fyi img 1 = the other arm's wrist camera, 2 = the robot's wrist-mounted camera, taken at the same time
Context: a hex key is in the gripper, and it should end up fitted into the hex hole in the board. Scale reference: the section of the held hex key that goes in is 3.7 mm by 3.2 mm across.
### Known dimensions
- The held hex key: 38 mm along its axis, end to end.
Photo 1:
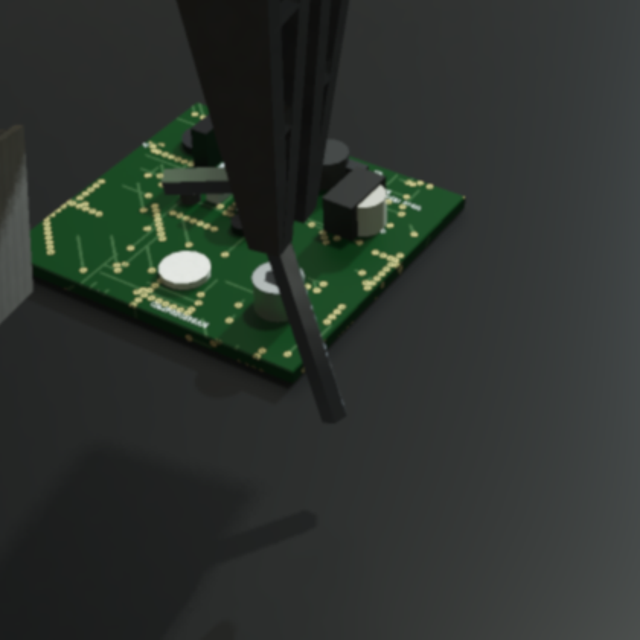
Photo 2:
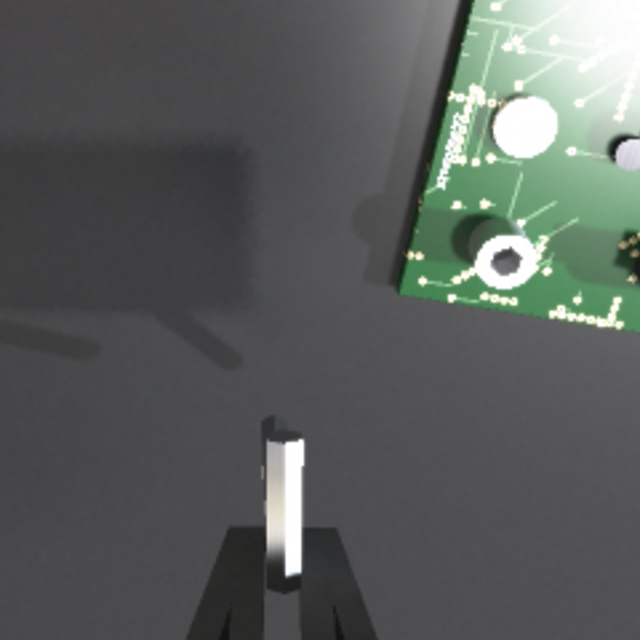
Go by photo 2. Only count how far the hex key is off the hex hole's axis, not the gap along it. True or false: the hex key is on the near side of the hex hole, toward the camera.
False
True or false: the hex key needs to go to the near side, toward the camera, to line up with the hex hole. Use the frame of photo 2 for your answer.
True
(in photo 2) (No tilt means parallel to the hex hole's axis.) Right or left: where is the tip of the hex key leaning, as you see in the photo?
left
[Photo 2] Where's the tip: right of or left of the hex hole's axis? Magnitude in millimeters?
33.8 mm left
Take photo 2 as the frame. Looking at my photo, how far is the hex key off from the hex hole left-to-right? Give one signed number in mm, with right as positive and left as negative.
-33.8 mm
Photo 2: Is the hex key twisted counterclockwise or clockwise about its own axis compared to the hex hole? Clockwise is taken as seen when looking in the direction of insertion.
counterclockwise
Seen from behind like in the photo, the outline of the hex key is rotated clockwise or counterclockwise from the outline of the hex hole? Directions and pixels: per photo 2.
counterclockwise
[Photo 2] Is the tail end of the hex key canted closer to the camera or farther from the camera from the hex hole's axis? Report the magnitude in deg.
16° closer
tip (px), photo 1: [334, 416]
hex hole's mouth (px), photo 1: [278, 276]
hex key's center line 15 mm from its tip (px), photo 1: [303, 321]
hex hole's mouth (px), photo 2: [506, 262]
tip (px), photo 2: [273, 426]
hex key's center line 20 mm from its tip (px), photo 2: [278, 492]
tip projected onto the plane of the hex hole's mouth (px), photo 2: [274, 402]
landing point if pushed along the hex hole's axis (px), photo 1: [335, 446]
